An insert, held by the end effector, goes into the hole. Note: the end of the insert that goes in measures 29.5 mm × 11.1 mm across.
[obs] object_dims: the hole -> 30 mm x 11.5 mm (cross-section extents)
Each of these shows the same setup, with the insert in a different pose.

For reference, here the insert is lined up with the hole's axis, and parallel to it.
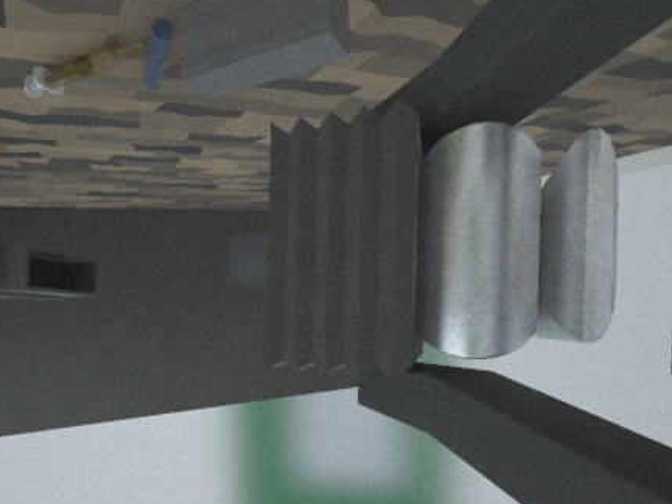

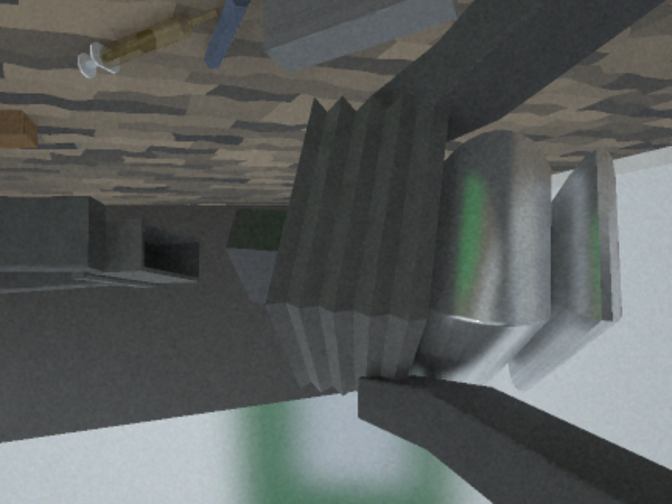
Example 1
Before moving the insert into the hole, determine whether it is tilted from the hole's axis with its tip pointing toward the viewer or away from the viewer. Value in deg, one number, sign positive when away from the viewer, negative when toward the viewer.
-6
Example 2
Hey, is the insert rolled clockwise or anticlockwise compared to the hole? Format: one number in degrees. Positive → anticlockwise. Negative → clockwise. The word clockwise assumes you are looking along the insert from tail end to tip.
-23
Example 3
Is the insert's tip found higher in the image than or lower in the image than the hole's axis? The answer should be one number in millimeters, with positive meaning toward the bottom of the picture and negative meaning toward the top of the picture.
2.8
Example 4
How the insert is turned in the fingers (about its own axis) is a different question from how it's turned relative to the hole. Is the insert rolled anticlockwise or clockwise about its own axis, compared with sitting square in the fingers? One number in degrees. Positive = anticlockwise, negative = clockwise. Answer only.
-23
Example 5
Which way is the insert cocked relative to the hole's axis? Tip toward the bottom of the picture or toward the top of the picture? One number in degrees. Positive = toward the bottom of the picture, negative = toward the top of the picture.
-7

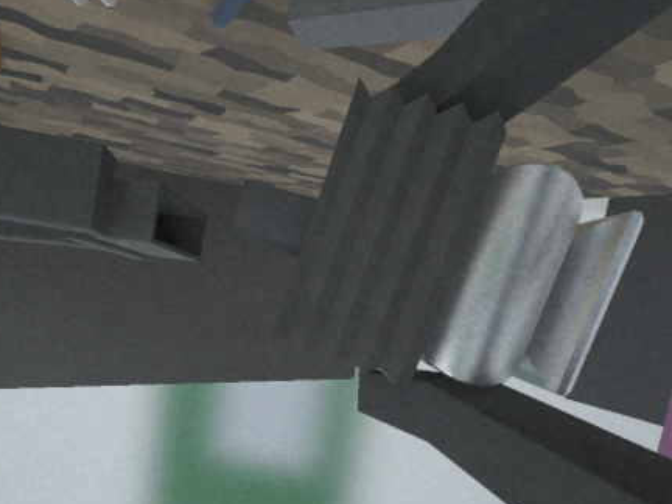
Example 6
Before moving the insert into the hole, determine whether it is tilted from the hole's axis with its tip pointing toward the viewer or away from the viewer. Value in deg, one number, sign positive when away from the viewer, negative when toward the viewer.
-7
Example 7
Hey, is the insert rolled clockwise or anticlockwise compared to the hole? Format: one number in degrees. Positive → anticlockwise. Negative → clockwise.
2
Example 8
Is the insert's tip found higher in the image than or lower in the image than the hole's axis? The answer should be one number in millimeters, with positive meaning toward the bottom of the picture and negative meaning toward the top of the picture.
-5.0
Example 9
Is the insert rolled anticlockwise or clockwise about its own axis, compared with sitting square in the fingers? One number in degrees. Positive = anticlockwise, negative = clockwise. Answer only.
4
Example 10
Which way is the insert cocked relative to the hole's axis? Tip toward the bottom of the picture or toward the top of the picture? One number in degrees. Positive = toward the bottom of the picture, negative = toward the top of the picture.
-11

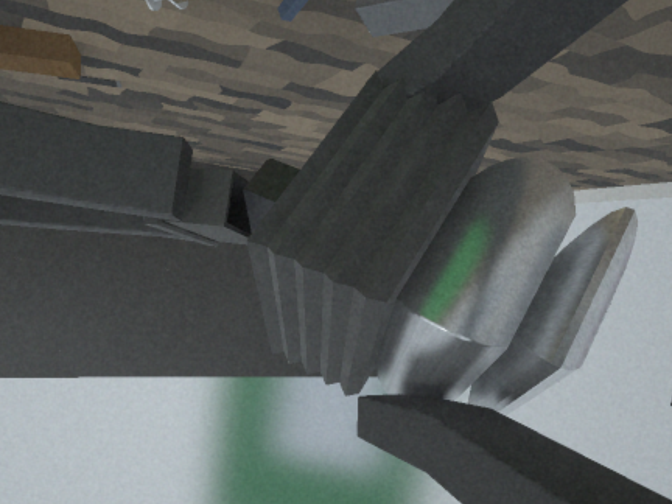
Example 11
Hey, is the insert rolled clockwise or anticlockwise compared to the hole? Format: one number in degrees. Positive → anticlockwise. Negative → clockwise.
-28
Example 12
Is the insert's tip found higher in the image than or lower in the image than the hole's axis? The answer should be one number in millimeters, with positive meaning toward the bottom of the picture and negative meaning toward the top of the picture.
-0.6
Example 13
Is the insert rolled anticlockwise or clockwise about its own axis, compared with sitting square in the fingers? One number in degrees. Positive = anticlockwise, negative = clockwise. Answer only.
-28
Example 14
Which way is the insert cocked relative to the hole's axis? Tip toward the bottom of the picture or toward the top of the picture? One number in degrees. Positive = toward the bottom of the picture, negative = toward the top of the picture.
-17

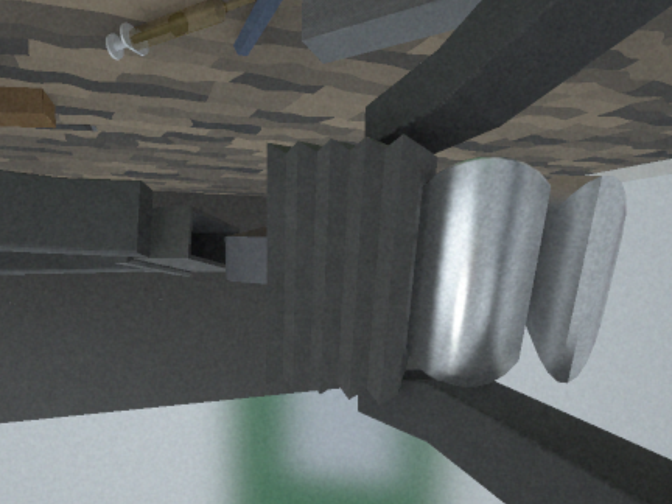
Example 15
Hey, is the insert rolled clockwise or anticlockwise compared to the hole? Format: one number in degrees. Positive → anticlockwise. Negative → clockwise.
17
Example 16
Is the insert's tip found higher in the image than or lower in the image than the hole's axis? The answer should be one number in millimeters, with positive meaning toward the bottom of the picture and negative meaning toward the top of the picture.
2.3
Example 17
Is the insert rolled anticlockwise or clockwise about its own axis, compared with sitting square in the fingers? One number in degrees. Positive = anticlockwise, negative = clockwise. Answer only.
17
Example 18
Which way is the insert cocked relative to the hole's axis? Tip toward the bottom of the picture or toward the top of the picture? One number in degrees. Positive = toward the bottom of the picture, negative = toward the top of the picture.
-3

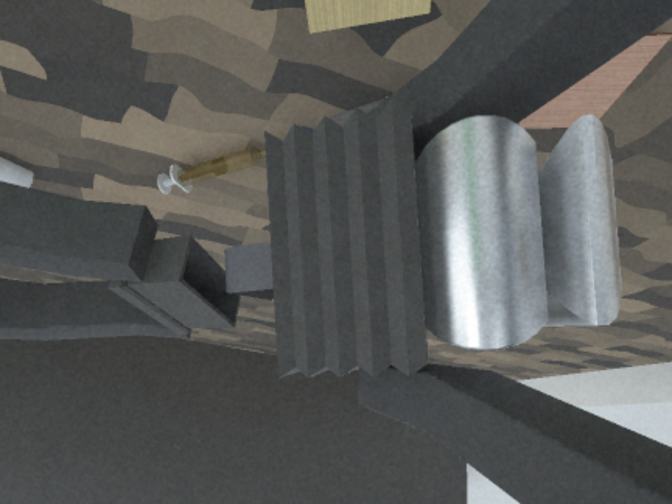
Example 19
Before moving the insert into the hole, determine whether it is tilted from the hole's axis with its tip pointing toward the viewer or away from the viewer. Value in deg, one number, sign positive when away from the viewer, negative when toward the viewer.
-6
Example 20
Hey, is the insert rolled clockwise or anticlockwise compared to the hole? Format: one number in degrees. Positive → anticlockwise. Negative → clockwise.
22
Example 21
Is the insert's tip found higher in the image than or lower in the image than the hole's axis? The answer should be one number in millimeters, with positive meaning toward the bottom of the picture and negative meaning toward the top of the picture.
-1.7
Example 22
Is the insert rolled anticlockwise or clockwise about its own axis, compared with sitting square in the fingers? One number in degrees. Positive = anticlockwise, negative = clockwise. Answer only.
0
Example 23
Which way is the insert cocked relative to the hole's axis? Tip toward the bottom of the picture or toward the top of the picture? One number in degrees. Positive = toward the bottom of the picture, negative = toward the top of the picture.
2

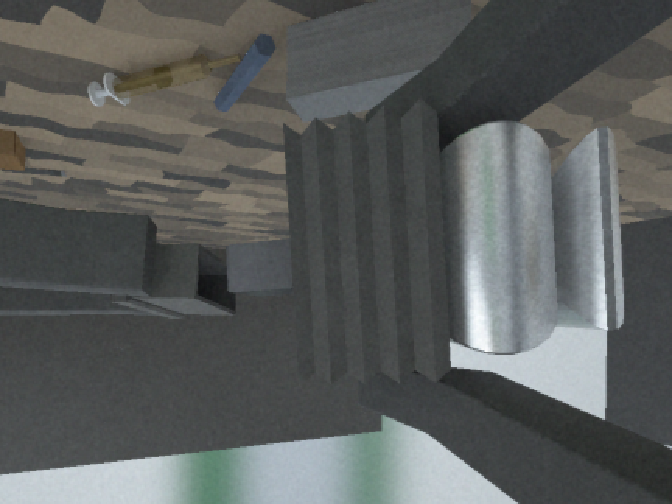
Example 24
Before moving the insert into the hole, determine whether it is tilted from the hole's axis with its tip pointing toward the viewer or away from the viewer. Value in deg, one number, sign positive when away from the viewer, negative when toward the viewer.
-5
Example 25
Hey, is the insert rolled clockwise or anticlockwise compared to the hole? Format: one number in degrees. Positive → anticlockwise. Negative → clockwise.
8
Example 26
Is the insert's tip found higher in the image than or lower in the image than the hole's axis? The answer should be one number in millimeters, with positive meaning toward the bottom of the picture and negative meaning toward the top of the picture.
-2.6
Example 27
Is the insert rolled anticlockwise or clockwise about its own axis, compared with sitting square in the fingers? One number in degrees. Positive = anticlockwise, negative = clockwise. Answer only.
2
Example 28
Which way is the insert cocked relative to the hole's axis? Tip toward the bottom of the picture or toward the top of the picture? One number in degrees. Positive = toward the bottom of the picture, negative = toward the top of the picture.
5

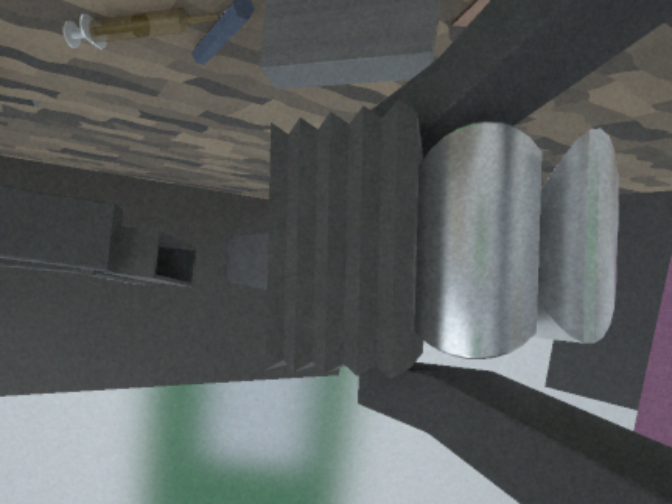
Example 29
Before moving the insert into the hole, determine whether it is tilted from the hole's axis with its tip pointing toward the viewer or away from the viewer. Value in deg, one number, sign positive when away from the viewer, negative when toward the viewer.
9
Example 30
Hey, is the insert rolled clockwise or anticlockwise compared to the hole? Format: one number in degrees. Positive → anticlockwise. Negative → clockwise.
0
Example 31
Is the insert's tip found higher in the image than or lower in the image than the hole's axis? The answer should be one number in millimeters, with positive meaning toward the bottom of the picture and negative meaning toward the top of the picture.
-0.8
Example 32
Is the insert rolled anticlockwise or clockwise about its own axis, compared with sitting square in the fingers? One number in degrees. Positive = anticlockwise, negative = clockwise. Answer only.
0
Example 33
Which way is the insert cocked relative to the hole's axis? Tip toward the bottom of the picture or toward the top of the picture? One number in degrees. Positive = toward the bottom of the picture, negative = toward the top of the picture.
7
